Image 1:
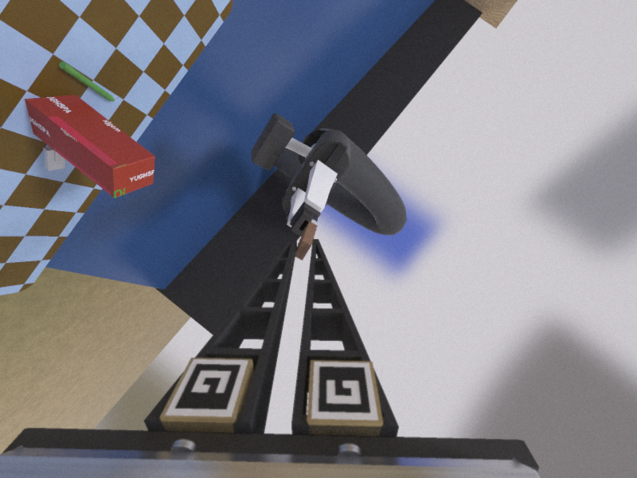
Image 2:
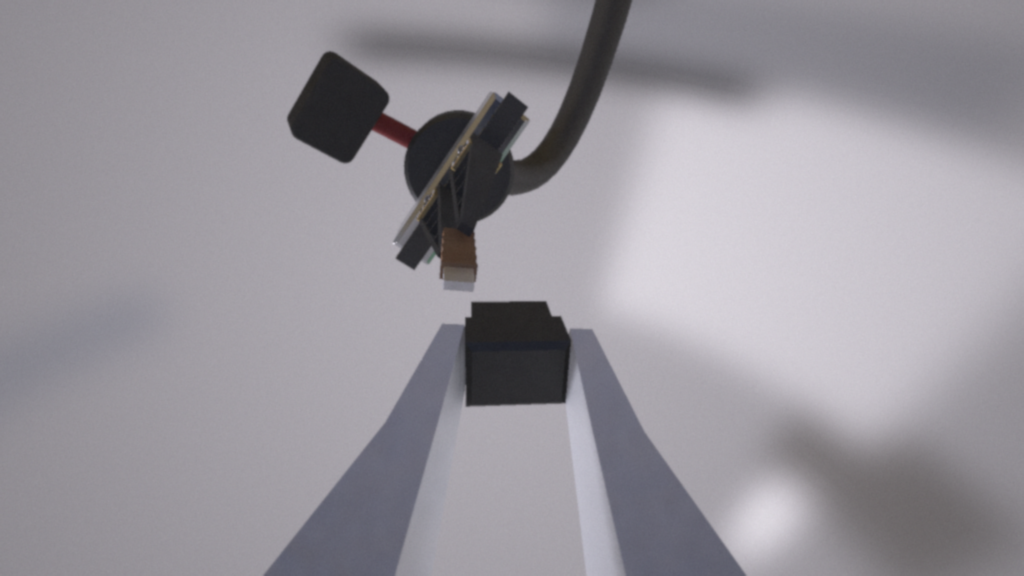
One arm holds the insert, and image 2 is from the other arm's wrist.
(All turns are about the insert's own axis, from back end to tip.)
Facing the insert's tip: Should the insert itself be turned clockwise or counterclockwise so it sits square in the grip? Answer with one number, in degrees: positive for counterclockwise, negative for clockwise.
-29

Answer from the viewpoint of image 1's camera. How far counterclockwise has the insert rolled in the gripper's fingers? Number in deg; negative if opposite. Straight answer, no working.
-29

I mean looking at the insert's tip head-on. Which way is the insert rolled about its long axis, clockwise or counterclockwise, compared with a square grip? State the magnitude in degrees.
counterclockwise, 29°

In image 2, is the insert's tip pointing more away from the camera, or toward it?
toward

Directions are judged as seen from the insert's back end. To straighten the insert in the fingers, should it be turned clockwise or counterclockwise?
counterclockwise
